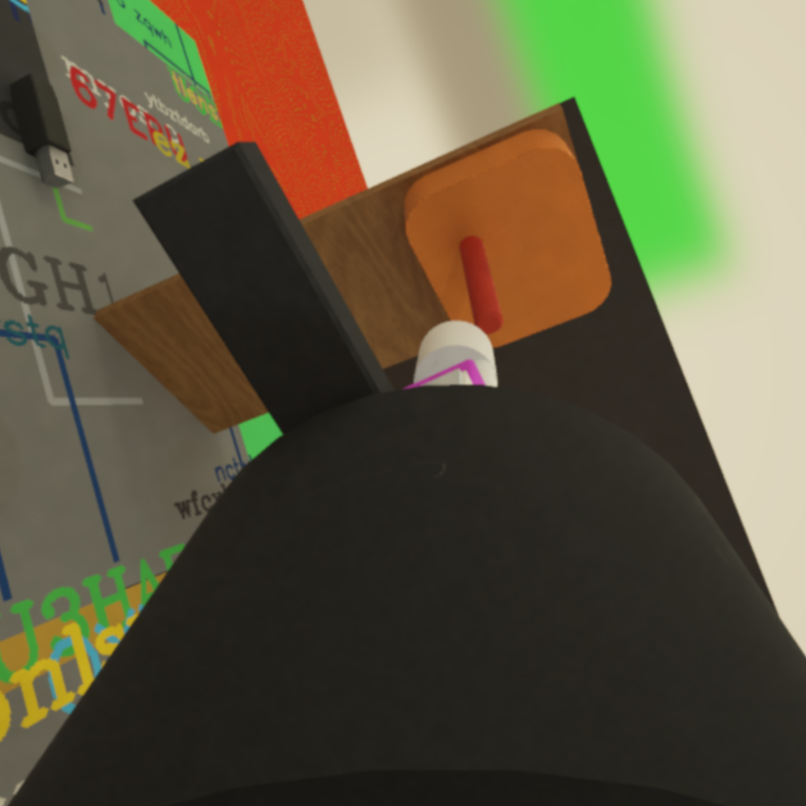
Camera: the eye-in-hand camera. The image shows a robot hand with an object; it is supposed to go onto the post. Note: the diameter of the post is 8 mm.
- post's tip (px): (489,324)
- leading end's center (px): (456,356)
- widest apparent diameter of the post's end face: 23 px
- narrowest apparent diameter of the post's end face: 18 px
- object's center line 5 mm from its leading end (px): (455,362)
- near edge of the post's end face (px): (487,315)
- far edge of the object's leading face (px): (462,389)
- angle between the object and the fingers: 0°
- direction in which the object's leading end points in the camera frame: [0.01, -0.35, 0.94]
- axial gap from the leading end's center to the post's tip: 7.9 mm
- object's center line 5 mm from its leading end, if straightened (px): (457,368)
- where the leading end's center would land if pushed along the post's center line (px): (453,338)
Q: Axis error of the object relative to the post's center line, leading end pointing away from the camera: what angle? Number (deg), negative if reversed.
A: 22
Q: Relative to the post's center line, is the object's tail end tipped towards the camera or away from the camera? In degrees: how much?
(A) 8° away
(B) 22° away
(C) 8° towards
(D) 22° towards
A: D
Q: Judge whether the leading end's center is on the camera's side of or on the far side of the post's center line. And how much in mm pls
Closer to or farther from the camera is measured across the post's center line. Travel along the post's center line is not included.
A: far side, 2.3 mm
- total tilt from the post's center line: 22°
